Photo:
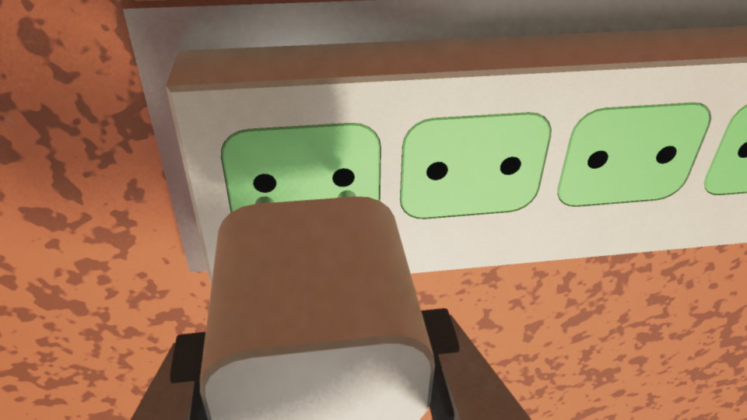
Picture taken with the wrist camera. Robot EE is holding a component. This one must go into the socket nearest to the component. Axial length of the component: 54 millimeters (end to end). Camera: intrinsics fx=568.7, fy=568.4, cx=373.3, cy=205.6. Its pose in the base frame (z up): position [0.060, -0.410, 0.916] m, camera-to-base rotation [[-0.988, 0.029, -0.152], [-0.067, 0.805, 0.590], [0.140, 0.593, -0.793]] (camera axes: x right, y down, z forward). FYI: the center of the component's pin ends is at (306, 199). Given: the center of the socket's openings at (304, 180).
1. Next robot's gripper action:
Shift the component 0.6 mm to the near side. Then guide it straight in.

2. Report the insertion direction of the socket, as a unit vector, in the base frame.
[0.00, 0.00, -1.00]

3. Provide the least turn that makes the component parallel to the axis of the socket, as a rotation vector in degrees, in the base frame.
[0, 0, 0]

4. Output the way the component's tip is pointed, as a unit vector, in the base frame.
[0.00, 0.00, -1.00]

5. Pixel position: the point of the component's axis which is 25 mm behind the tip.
(311, 272)

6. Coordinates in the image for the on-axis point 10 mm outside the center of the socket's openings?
(306, 204)

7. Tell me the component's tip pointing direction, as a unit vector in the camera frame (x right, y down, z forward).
[-0.14, -0.59, 0.79]

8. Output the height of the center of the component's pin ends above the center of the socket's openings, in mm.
7.1

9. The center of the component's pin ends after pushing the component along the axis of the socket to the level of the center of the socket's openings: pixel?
(304, 182)

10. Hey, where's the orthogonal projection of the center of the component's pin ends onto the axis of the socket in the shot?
(305, 197)
